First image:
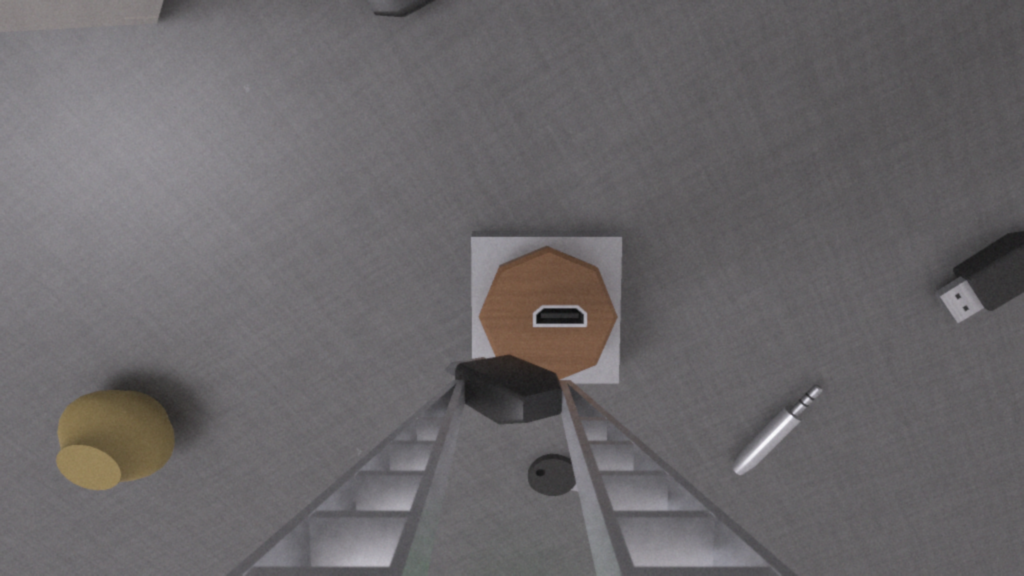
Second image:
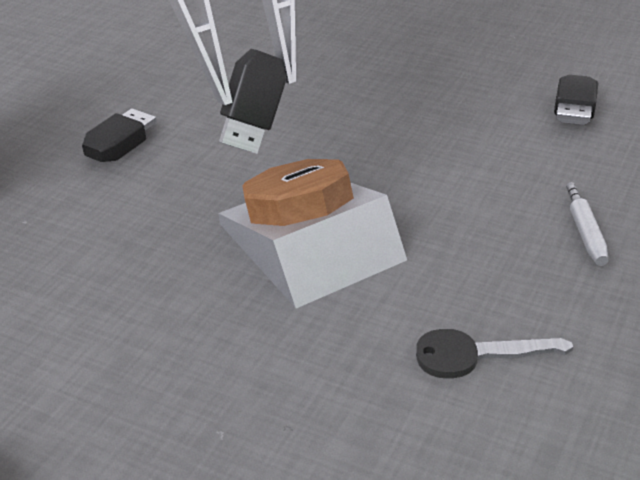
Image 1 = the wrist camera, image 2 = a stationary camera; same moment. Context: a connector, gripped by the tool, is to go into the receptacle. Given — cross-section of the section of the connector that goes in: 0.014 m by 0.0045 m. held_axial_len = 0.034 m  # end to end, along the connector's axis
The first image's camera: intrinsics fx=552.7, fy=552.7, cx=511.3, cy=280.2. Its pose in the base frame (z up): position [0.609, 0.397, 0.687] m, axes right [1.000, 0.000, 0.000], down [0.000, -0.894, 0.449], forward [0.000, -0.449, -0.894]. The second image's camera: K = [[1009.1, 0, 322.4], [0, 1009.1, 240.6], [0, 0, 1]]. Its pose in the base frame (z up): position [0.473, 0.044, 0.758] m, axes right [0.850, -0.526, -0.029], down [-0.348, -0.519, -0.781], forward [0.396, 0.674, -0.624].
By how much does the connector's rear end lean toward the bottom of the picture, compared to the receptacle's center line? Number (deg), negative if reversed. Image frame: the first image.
1.0
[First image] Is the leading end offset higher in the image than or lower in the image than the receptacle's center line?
Lower
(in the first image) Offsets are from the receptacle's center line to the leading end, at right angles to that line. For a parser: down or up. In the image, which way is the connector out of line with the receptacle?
down
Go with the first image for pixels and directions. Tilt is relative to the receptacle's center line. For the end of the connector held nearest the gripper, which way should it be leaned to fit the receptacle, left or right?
left
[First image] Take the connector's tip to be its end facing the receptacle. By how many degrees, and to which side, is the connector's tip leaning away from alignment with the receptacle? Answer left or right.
33.7 degrees, left
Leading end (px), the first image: (467, 367)
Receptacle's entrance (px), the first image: (559, 316)
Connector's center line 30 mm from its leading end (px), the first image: (533, 400)
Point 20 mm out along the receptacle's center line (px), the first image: (566, 329)
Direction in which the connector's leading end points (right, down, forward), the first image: [-0.56, -0.11, 0.82]
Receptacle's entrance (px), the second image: (301, 173)
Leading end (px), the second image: (237, 147)
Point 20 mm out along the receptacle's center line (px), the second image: (289, 121)
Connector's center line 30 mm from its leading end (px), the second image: (263, 63)
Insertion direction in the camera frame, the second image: [0.21, 0.91, 0.36]
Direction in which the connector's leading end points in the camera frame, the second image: [-0.31, 0.95, 0.09]
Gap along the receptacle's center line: 20.1 mm
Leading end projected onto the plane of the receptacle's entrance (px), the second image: (250, 201)
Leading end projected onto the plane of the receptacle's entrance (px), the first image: (472, 349)
